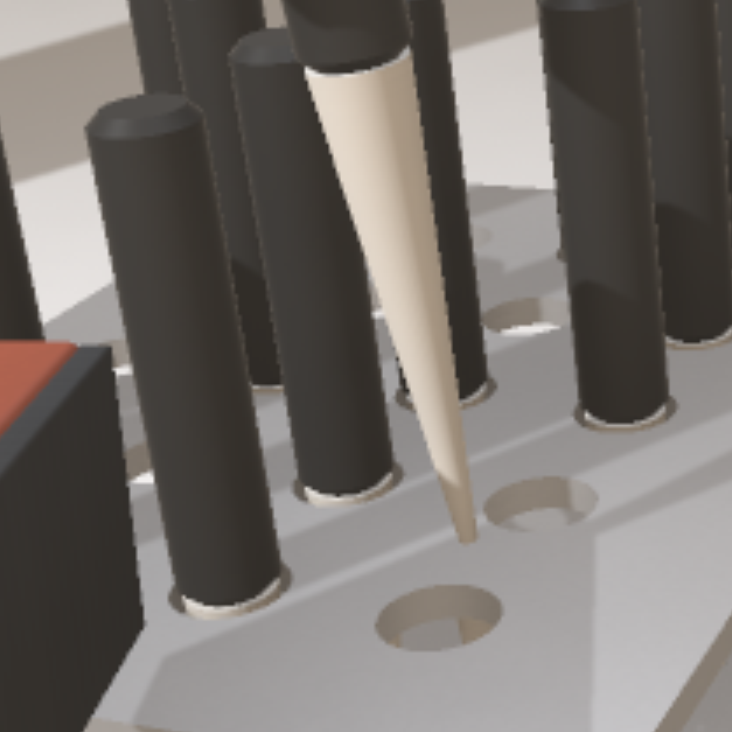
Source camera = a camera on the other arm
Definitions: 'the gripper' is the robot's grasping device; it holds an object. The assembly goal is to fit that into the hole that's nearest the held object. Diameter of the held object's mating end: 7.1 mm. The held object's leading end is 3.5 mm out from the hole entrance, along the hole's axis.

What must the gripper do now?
Tilt the object's top 5 degrees right, pivoting on its lower end. Move the object 2.8 mm left and 4.5 mm toward the camera. Then push it straight in.

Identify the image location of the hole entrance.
(439, 617)

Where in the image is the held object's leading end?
(468, 539)

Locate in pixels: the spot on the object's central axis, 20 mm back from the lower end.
(411, 292)

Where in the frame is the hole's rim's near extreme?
(443, 650)

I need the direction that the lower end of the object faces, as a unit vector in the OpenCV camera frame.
[0.14, 0.90, 0.41]

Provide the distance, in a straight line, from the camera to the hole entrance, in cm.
14.8 cm

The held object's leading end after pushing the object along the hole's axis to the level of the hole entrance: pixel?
(473, 580)
